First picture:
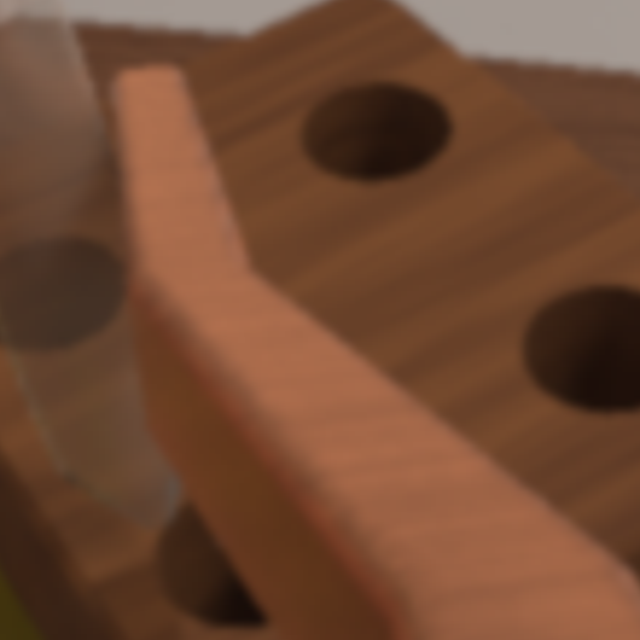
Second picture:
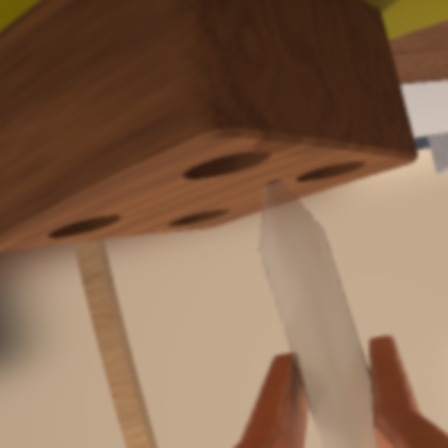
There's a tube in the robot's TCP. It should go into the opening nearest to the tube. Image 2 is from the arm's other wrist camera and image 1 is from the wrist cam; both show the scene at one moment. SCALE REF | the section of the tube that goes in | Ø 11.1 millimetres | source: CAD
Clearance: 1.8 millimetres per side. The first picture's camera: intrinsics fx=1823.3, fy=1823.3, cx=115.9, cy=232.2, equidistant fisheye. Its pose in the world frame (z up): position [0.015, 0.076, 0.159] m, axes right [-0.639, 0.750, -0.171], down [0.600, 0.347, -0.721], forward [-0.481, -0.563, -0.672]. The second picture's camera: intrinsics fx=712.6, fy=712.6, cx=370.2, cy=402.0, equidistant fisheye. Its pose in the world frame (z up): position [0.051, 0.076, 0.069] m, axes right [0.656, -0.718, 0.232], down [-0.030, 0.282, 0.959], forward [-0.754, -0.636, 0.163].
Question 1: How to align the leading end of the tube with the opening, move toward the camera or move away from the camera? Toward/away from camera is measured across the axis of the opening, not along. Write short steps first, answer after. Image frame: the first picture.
The first picture: tip at [155, 514], opening at [246, 551]
The second picture: tip at [272, 182], opening at [226, 165]
Let g be the gap along the axis, d the offset away from the first picture's camera, and s the offset to the right in the first picture
s ≈ -6.3 mm
In the first picture it looks 4.1 mm out along the axis: 0.6 g + 0.8 d + 0.03 s = 4.1
In the second picture it looks 4.4 mm out along the axis: 0.98 g + 0.2 d + 0.05 s = 4.4
Solving: g = 4.4 mm, d = 2.1 mm
Answer: toward
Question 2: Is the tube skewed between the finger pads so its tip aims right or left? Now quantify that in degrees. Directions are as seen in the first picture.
right, 7°
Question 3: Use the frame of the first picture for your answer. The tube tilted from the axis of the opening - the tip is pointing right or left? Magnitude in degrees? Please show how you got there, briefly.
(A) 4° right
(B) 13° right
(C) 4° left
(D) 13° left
Tip at [155, 514]
30 mm back along its center line: [51, 239]
If it were straight, that would be at [83, 232]
The difference has a component of 32.9 px left
At about 15.36 px/mm, that's 32.9 / 15.36 = 2.1 mm
Its rear end leans asin(2.1 / 30) = 4° that way, so its tip points right
Answer: A
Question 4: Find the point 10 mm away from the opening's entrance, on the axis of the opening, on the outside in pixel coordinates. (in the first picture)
[230, 471]
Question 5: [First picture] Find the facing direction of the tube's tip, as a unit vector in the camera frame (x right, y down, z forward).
[0.24, 0.71, 0.67]
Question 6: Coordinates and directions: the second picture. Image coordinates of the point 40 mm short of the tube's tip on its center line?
[348, 415]
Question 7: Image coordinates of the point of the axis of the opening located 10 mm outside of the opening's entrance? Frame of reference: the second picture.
[240, 224]
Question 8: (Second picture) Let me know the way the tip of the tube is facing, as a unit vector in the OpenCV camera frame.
[-0.30, -0.94, -0.16]
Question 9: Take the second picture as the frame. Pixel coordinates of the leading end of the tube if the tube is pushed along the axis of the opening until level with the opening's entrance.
[266, 156]
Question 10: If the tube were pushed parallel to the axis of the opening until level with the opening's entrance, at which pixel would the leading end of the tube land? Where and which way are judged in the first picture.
[164, 548]
